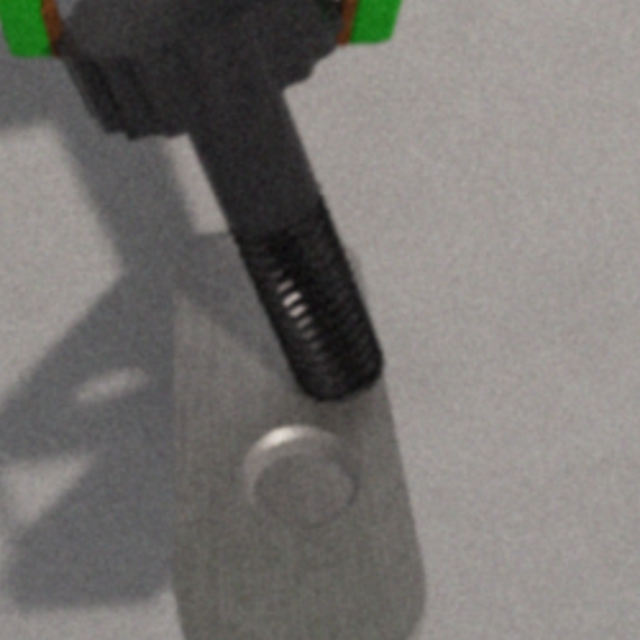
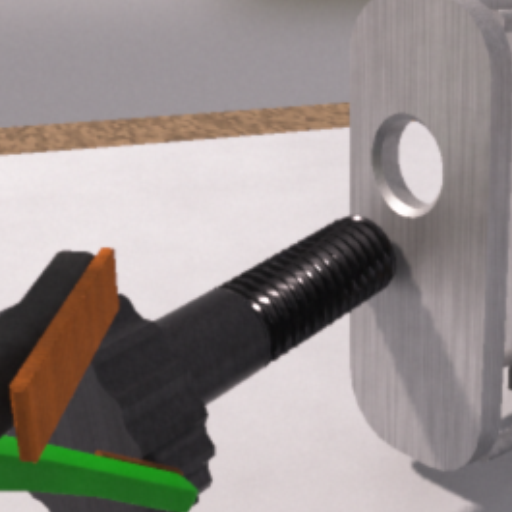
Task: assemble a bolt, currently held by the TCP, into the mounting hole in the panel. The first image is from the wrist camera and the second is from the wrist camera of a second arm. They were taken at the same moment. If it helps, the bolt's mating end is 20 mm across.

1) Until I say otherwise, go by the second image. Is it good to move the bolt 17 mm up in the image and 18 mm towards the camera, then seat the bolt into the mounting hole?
No. Swing the bolt's rear end 11° up in the image and 11° away from the camera, pivoting on its tip. Then make that move, and slide it straight in.
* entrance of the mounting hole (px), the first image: [300, 475]
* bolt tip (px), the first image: [341, 371]
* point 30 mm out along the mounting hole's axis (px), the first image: [291, 374]
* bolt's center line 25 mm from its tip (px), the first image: [304, 283]
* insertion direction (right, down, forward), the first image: [0.14, 0.79, 0.59]
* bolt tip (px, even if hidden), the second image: [363, 252]
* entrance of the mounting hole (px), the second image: [406, 165]
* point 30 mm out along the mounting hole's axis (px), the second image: [298, 186]
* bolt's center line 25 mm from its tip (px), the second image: [296, 293]
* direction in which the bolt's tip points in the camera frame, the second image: [0.57, -0.23, 0.79]
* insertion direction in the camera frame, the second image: [0.75, -0.10, 0.65]
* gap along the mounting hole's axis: 3 mm
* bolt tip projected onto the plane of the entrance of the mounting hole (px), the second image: [374, 249]
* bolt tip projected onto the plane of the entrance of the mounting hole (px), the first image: [341, 381]

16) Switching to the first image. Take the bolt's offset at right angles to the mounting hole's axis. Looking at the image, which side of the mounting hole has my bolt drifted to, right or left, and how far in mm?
Right, 10 mm

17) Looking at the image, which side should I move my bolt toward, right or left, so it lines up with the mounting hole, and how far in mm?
Left, 10 mm
